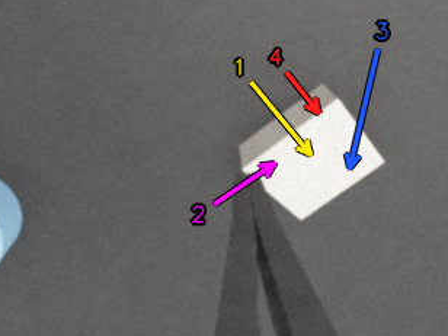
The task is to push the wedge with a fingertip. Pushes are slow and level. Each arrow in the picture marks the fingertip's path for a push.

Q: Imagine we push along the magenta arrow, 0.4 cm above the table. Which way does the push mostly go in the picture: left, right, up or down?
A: right

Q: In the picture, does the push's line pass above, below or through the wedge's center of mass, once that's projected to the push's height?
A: Through it

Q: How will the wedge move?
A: It slides along with almost no turn.
